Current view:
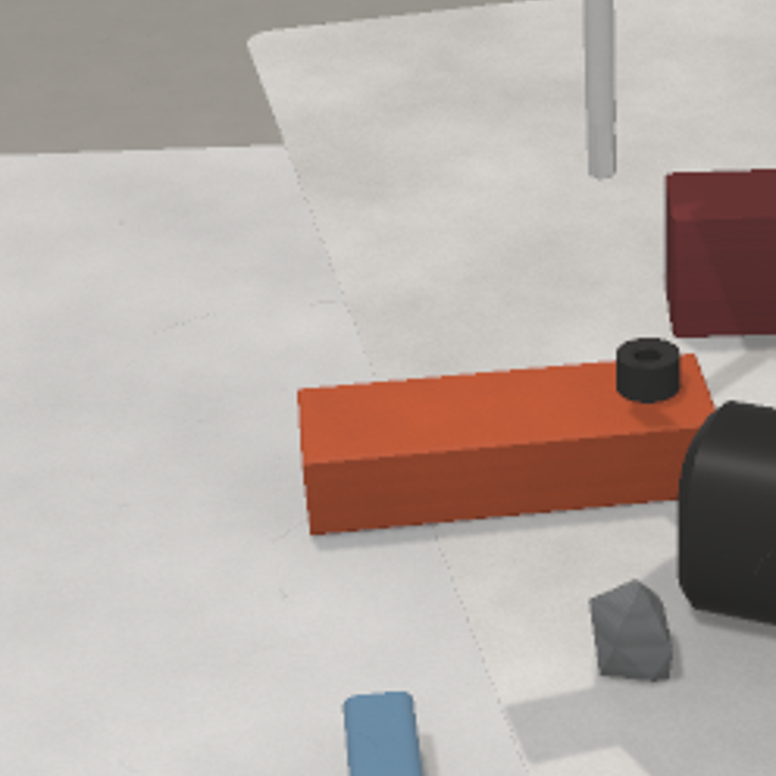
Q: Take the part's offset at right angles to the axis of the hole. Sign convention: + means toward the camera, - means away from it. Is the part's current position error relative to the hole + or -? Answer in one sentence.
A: The error is -.
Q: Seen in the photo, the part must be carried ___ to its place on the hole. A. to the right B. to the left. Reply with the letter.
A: A
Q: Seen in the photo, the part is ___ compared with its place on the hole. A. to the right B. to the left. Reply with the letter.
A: B
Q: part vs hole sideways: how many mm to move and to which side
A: 8 mm, right
